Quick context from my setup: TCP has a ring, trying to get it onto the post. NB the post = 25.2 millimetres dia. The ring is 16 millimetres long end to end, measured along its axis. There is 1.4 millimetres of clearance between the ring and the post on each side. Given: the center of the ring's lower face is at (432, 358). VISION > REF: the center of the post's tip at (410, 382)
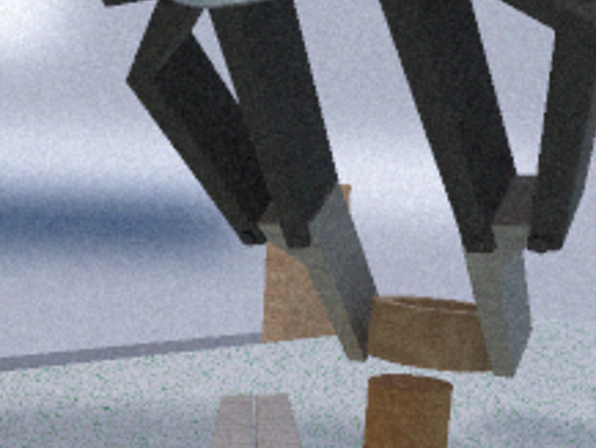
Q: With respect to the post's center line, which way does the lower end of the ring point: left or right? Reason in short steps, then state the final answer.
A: Lower end at (432, 358)
10 mm back along its center line: (436, 325)
If it were straight, that would be at (435, 325)
The difference has a component of 1.6 px right
At about 3.5 px/mm, that's 1.6 / 3.5 = 0.5 mm
Its upper end leans asin(0.5 / 10) = 3° that way, so its lower end points left
Answer: Left

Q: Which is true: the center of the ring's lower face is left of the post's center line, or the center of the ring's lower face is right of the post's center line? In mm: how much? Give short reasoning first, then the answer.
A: Lower end at (432, 358), post at (410, 382)
Gap along the axis ≈ 8.1 mm
Pushed straight on, it lands at (429, 385)
Its miss has a component of 19.7 px right
Scale that way ≈ 3.42 px/mm
Offset = 19.7 / 3.42 = 5.8 mm
Answer: 5.8 mm right
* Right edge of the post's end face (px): (452, 385)
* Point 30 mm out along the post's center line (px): (418, 282)
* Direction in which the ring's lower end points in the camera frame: [-0.08, 0.97, 0.22]
